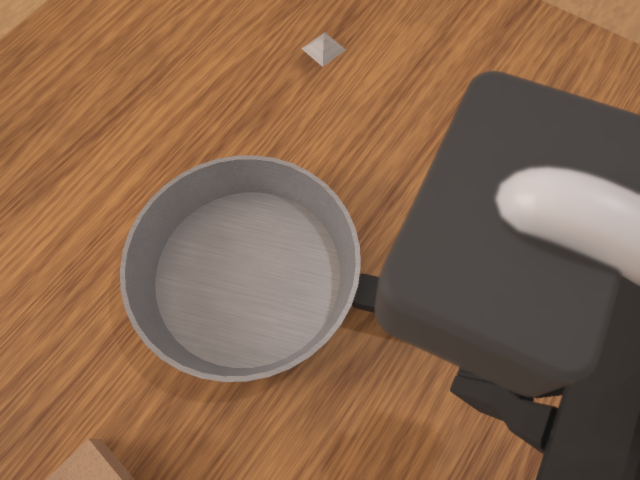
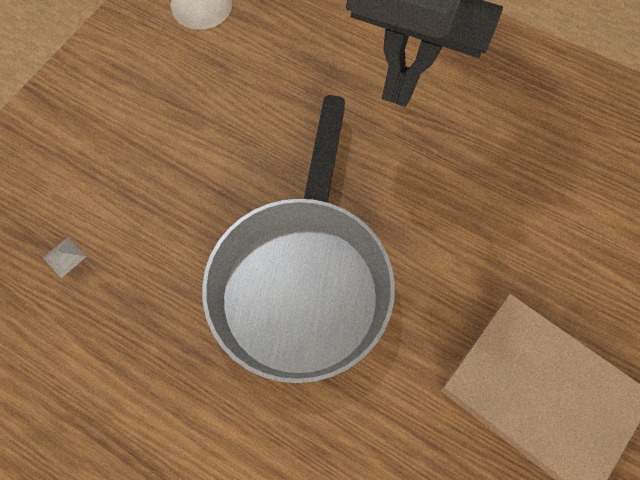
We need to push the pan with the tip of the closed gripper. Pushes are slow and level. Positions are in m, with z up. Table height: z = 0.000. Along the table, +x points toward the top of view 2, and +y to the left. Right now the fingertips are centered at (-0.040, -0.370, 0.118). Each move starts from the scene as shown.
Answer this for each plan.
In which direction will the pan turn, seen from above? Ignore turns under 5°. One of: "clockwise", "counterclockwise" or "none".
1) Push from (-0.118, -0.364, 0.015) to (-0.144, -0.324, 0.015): none
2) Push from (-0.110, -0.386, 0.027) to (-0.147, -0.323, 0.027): none
